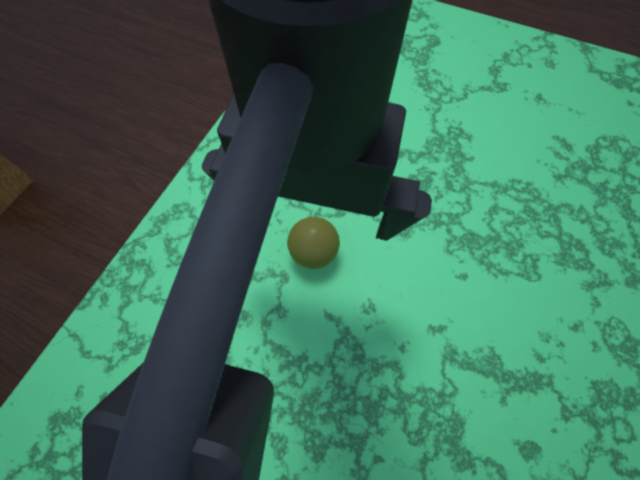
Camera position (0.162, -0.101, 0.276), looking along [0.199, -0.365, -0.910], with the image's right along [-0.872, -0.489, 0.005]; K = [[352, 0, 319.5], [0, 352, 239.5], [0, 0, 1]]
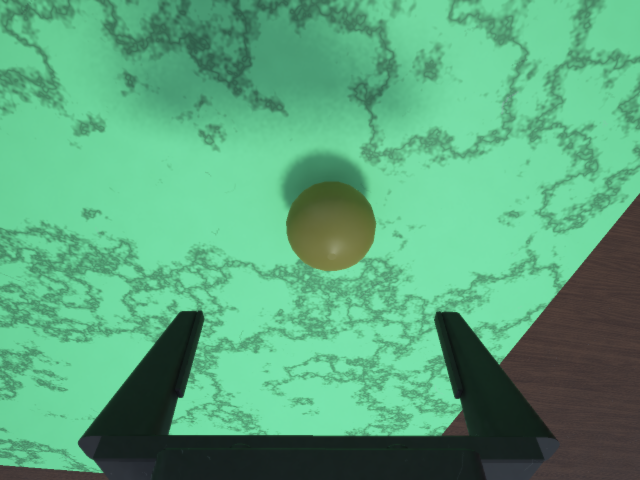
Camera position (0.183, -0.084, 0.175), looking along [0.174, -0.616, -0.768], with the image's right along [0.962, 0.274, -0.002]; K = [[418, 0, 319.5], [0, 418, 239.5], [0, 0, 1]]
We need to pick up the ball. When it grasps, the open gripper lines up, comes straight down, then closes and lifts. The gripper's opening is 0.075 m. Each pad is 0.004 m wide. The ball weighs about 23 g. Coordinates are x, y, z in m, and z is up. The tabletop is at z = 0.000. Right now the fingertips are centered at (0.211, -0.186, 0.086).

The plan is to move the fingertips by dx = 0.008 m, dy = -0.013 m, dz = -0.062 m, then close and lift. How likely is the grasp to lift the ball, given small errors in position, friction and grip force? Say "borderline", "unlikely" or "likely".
likely
